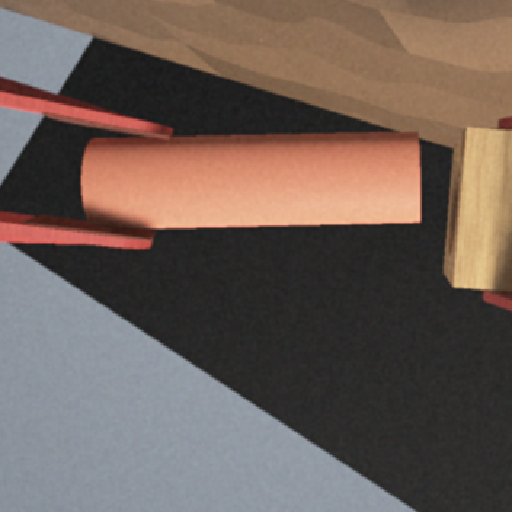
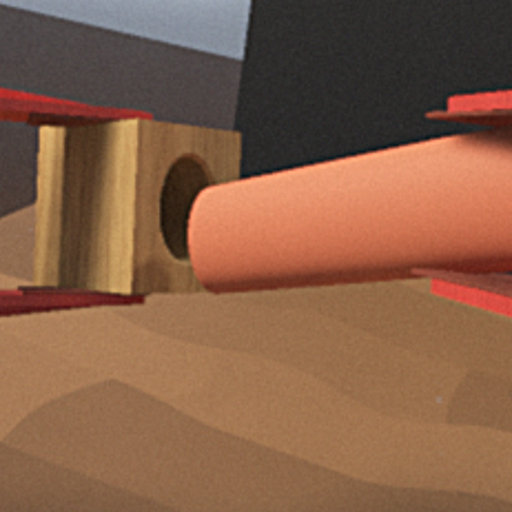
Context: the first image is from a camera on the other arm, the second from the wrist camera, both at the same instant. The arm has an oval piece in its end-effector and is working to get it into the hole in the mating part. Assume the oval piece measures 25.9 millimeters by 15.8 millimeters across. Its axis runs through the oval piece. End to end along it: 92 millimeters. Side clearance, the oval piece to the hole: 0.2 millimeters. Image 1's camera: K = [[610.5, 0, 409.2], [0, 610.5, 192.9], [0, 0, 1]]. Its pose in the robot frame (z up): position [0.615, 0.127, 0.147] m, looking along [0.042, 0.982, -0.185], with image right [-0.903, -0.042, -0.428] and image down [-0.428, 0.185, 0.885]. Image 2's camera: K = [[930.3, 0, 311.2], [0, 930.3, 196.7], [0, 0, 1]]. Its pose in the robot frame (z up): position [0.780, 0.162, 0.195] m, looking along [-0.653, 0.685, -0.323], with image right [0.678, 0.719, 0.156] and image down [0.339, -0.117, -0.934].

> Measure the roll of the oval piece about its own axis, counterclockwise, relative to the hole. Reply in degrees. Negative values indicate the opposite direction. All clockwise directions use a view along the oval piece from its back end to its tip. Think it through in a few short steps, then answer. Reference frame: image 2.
Across its tip, its midline runs from [213, 188] to [216, 293]
Matched to the hole, that would run from [213, 188] to [216, 293]
So it's rolled about 0°
Answer: 0
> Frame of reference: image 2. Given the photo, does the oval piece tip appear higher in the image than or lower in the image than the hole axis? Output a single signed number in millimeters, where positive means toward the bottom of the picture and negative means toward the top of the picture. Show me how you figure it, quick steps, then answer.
Tip at [215, 240], hole at [188, 209]
Gap along the axis ≈ 10.6 mm
Pushed straight in, it lands at [189, 239]
Its miss has a component of 30.4 px toward the bottom of the picture
Scale that way ≈ 4.01 px/mm
Offset = 30.4 / 4.01 = 7.6 mm
Answer: 7.6
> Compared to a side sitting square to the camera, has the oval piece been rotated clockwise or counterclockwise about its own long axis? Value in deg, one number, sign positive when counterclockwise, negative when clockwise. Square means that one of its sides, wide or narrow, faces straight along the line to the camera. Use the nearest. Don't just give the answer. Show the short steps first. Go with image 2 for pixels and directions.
Across its tip, its midline runs from [213, 188] to [216, 293]
Square to the camera, that would run from [207, 188] to [222, 293]
So it's rolled about 8° clockwise
Answer: -8
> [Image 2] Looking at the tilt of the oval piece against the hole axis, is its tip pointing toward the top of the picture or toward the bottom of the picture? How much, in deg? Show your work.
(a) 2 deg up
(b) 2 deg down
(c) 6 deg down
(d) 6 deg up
Tip at [215, 240]
50 mm back along its center line: [368, 218]
If it were straight, that would be at [366, 245]
The difference has a component of 26.8 px toward the top of the picture
At about 4.94 px/mm, that's 26.8 / 4.94 = 5.4 mm
Its back end leans asin(5.4 / 50) = 6° that way, so its tip points toward the bottom of the picture
Answer: c
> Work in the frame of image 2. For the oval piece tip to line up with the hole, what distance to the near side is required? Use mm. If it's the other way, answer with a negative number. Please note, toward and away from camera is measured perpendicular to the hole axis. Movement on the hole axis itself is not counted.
0.3
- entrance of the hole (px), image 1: [454, 206]
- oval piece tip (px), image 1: [419, 176]
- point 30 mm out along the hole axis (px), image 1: [349, 197]
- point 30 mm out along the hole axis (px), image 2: [267, 208]
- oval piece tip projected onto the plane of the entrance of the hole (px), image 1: [456, 180]
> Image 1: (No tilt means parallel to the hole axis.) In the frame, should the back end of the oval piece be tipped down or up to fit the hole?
up
